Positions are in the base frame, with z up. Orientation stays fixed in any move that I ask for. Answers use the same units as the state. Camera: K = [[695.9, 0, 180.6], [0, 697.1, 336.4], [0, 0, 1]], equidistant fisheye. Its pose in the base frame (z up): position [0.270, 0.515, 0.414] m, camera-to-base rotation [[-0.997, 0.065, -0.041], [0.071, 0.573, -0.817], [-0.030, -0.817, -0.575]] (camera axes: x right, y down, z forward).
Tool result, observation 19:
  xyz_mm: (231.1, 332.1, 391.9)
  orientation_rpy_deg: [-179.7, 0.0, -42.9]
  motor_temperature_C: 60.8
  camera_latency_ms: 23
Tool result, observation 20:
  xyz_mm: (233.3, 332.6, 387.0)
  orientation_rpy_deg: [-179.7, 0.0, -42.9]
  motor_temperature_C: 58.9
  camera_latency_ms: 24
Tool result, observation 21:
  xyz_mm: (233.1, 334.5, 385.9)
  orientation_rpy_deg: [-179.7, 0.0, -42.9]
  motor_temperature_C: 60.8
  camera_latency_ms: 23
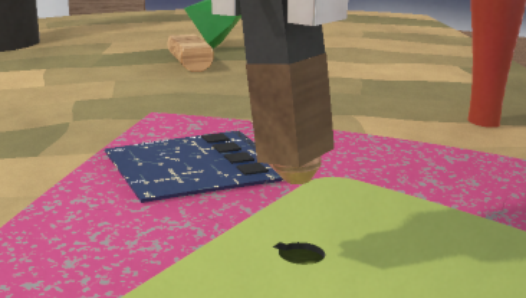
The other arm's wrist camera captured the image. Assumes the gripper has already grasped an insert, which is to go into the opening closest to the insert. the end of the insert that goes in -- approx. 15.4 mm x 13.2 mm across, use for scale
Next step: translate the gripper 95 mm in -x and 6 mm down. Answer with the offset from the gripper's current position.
(-95.0, 0.0, -6.0)

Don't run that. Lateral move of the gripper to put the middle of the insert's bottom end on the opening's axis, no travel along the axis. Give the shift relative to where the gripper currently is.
(-3.1, -3.6, 0.0)
